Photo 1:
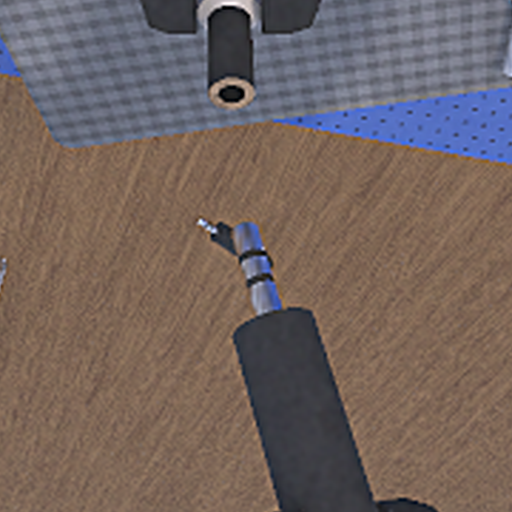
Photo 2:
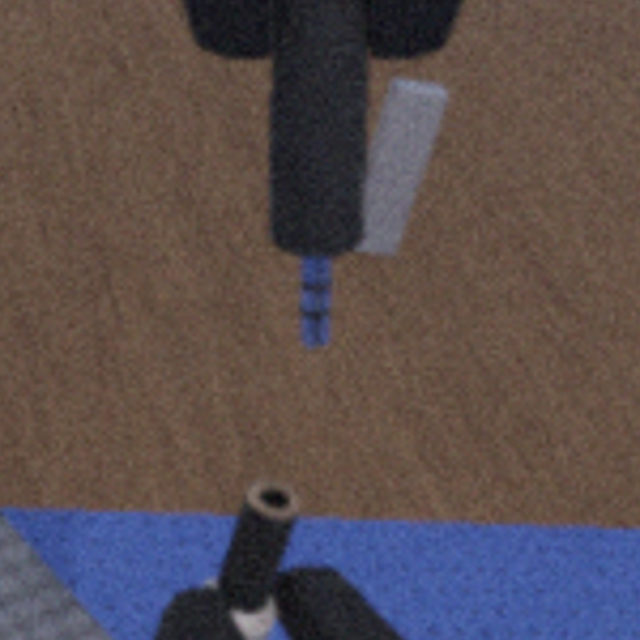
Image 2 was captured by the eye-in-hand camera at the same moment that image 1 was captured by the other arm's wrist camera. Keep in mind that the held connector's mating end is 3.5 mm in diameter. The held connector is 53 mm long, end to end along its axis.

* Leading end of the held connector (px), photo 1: x=243, y=226
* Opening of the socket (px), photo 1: x=231, y=94
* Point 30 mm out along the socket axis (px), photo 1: x=237, y=274
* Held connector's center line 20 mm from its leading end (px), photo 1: x=287, y=373
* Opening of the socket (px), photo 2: x=274, y=498
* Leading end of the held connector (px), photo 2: x=314, y=342
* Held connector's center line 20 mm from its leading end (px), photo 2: x=317, y=185
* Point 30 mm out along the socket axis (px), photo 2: x=346, y=289
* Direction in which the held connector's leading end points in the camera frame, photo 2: [-0.01, 0.90, 0.43]
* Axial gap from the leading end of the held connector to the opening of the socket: 22.2 mm
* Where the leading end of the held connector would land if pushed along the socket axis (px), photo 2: x=263, y=494
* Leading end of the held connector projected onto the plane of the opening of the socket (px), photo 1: x=238, y=98
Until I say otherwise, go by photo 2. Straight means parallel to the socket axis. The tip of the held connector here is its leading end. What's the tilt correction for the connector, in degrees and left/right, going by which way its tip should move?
15° left
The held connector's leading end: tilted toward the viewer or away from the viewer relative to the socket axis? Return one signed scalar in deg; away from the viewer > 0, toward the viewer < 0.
4
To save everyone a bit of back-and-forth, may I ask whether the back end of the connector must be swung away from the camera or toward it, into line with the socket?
Away
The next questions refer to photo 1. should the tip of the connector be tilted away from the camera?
yes
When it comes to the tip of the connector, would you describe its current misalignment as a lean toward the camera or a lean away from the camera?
Toward
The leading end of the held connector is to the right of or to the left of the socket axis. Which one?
Right
